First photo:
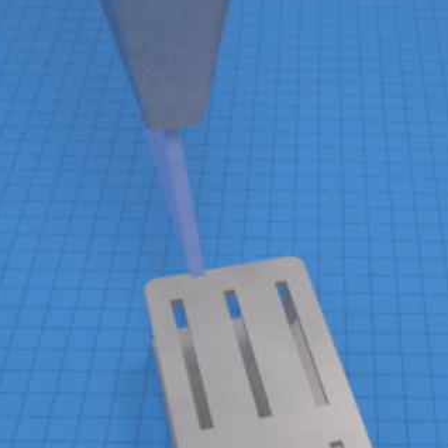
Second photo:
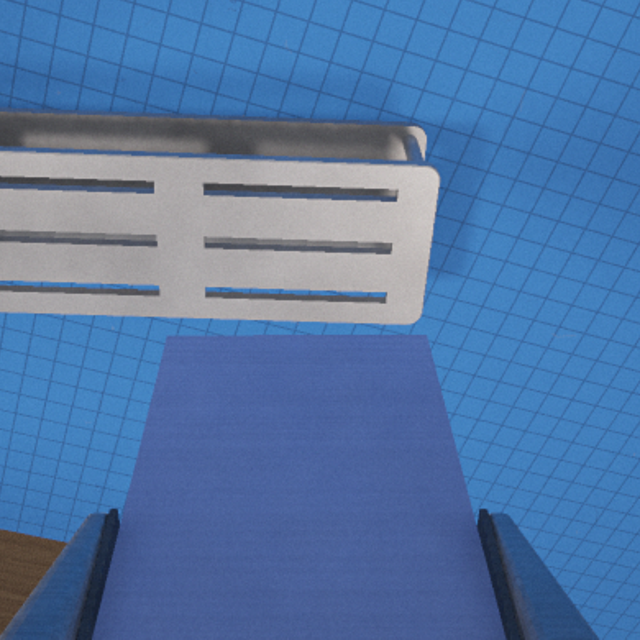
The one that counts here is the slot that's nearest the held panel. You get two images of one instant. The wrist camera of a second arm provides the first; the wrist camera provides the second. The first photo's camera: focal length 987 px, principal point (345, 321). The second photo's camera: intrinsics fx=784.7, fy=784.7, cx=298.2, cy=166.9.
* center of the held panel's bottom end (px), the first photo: (176, 208)
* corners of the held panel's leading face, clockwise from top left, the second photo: (167, 334), (426, 334), (425, 347), (168, 348)
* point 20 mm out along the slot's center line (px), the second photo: (300, 227)
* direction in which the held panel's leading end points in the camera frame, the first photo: [0.02, 0.67, 0.74]
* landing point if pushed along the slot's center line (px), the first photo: (193, 362)
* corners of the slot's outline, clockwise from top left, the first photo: (170, 300), (182, 298), (214, 427), (200, 430)
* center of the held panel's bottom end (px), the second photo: (297, 341)
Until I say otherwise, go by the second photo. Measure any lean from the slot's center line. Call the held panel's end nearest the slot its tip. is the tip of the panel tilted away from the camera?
yes
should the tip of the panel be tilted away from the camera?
no
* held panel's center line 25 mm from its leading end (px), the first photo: (162, 137)
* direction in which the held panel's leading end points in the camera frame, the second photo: [-0.01, -0.40, 0.92]
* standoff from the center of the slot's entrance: 67.3 mm
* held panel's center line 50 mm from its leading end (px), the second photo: (298, 524)
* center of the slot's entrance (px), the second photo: (300, 192)
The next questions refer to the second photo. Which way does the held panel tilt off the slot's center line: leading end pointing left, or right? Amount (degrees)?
0 degrees
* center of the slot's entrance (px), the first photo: (190, 360)
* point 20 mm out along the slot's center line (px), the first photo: (186, 319)
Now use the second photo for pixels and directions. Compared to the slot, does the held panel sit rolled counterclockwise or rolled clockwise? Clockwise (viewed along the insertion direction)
counterclockwise
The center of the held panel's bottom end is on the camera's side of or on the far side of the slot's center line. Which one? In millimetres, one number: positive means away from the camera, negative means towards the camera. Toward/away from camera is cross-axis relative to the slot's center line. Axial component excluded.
0.7
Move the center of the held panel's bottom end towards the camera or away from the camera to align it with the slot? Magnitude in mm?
towards, 0.7 mm
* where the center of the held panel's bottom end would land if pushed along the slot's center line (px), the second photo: (297, 194)
